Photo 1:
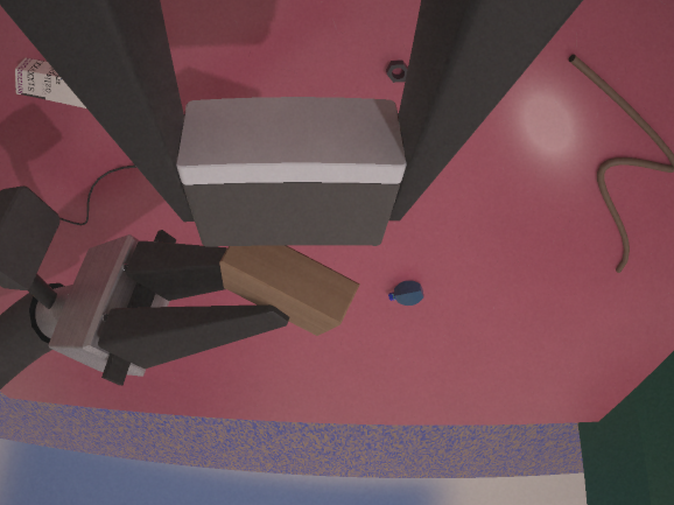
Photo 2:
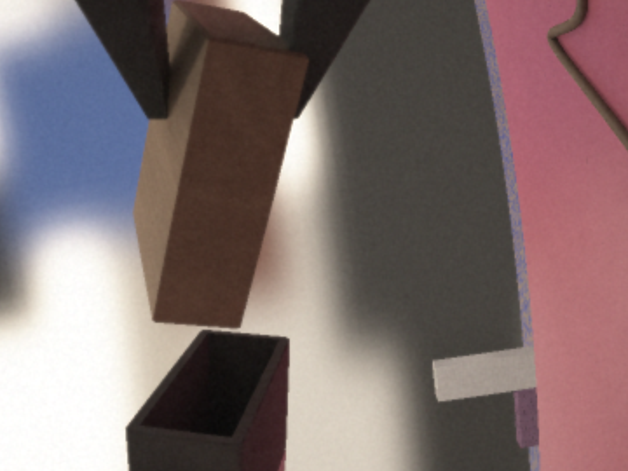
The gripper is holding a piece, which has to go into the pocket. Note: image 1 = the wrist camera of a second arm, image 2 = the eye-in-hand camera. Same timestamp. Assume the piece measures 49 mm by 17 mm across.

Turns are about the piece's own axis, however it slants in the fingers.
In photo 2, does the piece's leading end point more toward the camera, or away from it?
Away
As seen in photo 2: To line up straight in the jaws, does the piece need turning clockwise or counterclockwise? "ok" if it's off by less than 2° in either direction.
Clockwise
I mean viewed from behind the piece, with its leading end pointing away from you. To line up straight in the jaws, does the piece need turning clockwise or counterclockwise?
Clockwise
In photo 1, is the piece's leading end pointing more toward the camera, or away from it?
Toward
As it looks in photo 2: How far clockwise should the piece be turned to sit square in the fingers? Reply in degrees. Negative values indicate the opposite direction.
11
